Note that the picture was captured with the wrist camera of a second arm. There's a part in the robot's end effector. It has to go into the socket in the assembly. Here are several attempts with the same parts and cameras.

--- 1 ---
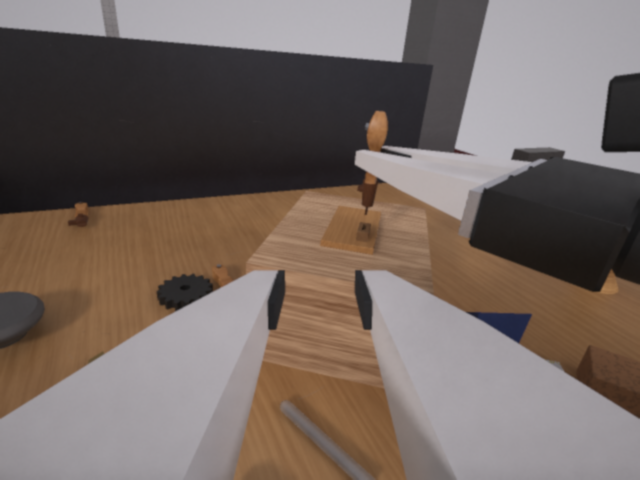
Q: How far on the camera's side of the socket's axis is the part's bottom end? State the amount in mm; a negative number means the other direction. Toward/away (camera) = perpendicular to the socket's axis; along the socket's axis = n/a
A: 0
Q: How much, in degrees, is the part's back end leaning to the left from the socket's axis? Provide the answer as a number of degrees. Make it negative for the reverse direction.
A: 0
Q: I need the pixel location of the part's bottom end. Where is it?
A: (366, 213)

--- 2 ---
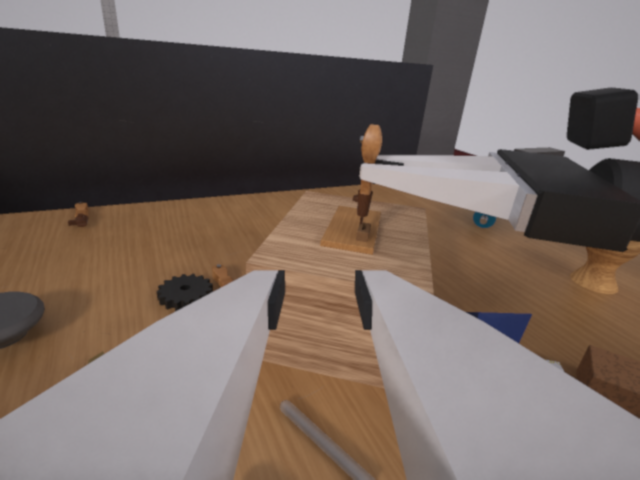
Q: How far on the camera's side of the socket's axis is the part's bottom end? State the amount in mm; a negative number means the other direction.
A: -5
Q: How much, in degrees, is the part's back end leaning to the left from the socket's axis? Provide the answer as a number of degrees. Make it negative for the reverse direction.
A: 0
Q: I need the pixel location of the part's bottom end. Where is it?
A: (361, 222)

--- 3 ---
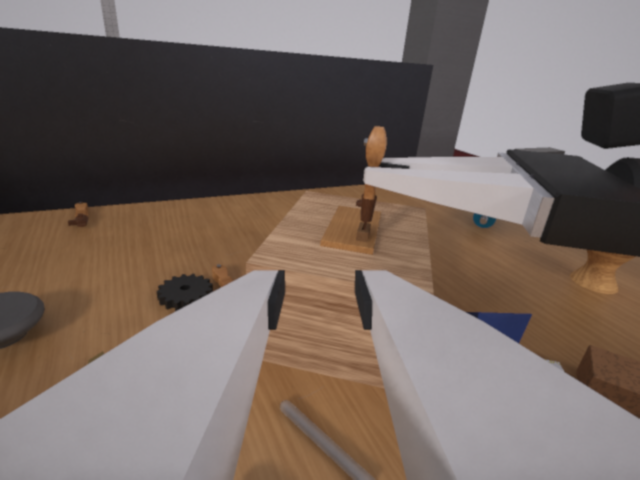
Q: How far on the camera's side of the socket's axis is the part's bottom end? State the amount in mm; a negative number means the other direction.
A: +8
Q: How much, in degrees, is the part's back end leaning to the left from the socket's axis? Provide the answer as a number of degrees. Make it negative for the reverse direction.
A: 0
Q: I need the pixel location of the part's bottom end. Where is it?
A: (364, 227)

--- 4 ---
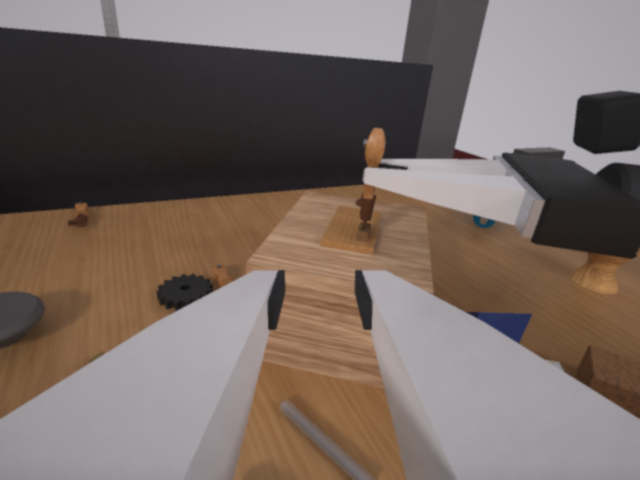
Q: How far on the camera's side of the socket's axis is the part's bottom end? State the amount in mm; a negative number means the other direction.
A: 0
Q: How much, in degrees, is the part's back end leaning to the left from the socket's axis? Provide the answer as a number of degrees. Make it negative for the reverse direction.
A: 0
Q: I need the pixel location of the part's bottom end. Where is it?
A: (364, 226)

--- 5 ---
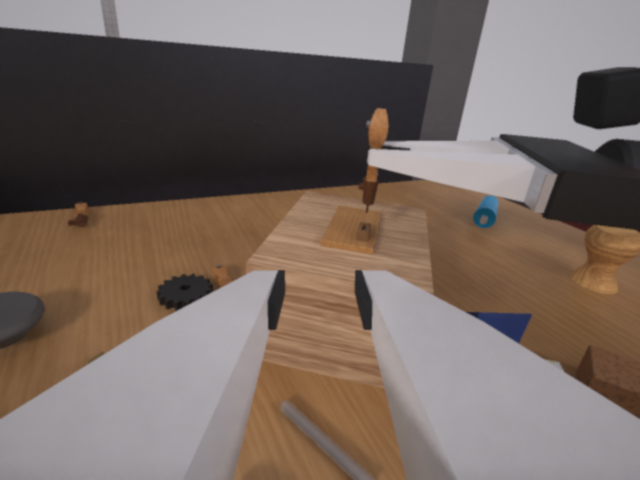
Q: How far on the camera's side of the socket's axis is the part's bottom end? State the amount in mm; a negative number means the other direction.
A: 0
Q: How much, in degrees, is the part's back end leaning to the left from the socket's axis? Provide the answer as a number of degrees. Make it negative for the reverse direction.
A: 0
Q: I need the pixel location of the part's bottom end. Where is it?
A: (366, 211)

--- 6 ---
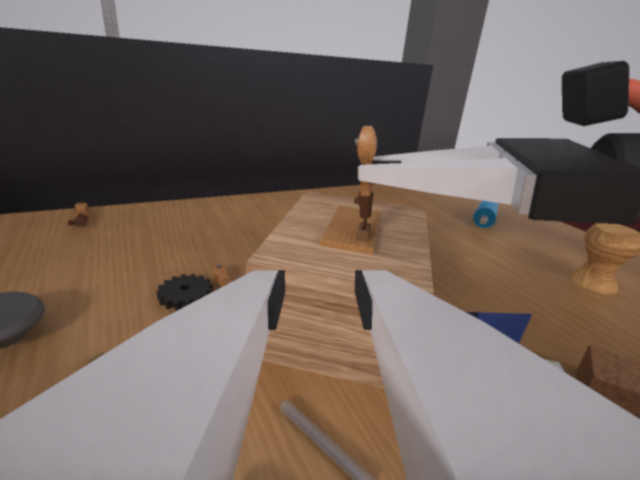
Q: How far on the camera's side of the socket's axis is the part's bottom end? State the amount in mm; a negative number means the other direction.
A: -4
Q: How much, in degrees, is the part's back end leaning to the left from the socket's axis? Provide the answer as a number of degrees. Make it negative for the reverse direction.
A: +6
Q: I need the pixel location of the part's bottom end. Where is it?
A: (365, 224)

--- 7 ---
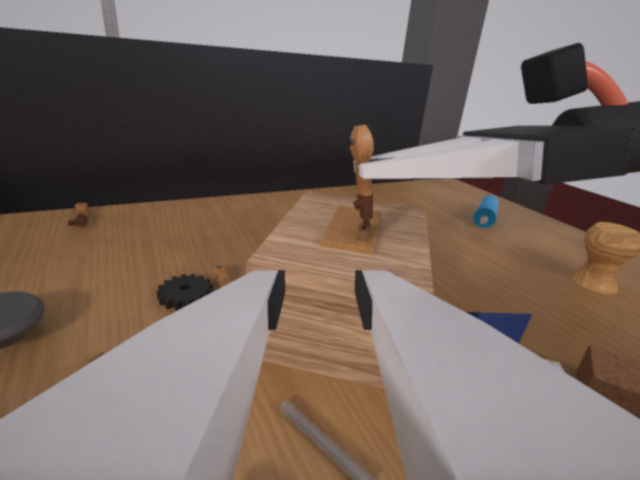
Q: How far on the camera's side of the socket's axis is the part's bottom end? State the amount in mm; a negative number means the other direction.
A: +5
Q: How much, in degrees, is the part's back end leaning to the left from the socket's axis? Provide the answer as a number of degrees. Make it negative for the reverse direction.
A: +11
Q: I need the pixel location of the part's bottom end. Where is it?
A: (367, 226)
